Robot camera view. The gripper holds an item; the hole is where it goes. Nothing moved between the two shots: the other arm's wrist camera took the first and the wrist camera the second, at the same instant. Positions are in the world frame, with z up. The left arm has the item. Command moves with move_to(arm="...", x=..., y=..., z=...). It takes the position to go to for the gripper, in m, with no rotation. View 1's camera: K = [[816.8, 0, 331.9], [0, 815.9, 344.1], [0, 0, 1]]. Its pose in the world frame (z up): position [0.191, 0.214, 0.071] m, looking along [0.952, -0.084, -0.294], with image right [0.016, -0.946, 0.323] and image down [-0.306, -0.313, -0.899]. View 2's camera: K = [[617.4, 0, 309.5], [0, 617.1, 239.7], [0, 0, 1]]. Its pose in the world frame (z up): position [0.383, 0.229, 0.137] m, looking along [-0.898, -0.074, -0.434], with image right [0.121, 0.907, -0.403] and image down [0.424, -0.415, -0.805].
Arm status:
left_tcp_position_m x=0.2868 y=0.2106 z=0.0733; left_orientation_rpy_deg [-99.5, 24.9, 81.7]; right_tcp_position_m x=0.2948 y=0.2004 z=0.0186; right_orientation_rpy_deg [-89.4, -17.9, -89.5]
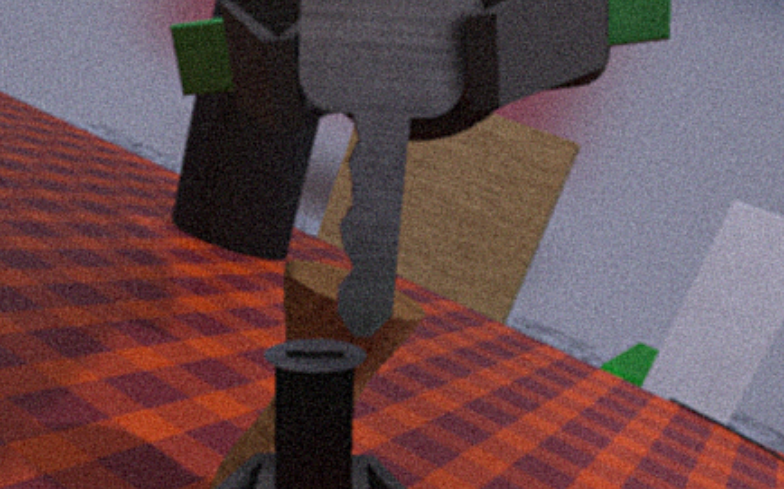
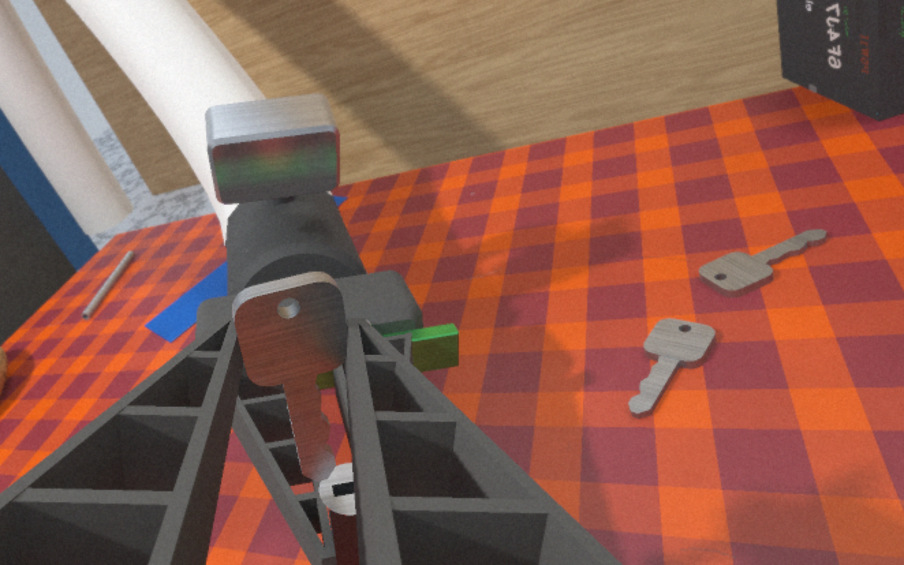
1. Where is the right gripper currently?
x=0.2948 y=0.2004 z=0.0186

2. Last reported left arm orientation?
[-99.5, 24.9, 81.7]

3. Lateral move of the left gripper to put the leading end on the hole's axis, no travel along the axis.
move_to(arm="left", x=0.2881, y=0.2161, z=0.0715)
